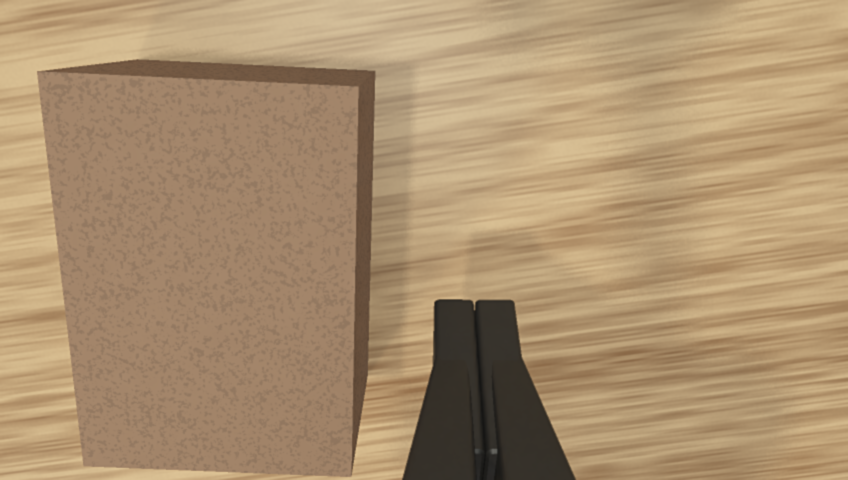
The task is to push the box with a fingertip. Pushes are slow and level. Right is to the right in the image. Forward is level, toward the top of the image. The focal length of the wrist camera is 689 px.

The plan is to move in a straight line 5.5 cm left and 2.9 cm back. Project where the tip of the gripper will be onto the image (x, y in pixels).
(215, 453)

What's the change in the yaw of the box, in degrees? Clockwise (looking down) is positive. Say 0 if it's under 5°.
39

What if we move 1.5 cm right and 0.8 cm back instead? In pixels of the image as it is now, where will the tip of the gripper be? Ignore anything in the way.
(542, 367)

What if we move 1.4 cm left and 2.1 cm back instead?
(402, 421)

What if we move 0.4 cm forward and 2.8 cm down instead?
(464, 267)

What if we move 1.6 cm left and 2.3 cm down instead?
(395, 290)
